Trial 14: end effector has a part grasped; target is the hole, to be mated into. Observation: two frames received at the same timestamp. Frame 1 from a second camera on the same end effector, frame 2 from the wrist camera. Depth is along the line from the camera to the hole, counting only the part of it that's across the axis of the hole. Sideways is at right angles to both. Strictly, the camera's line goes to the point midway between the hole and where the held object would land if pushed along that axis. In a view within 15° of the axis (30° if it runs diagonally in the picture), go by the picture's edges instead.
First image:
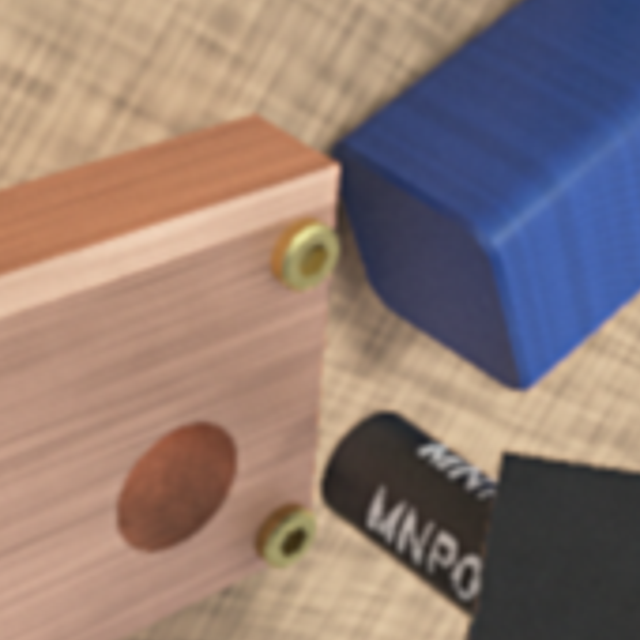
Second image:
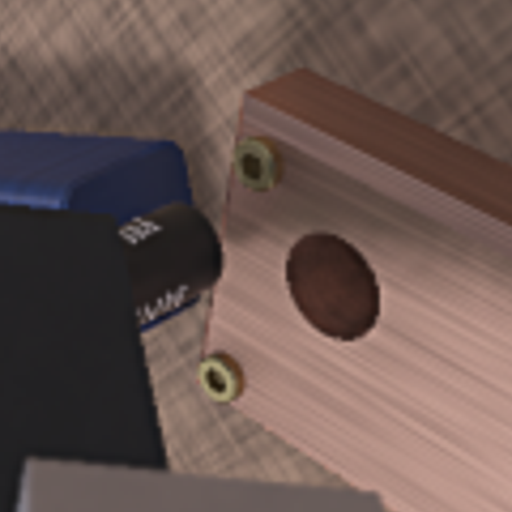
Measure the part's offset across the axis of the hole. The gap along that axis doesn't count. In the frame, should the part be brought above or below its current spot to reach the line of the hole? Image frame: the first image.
Below
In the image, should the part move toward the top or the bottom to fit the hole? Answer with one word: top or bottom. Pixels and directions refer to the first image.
bottom
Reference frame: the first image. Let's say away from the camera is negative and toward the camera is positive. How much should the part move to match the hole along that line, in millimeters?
+9.8 mm
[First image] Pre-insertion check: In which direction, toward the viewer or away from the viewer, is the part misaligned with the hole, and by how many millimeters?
Away from the viewer, 9.8 mm
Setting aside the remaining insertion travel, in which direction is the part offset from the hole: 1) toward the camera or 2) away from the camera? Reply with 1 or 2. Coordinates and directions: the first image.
2
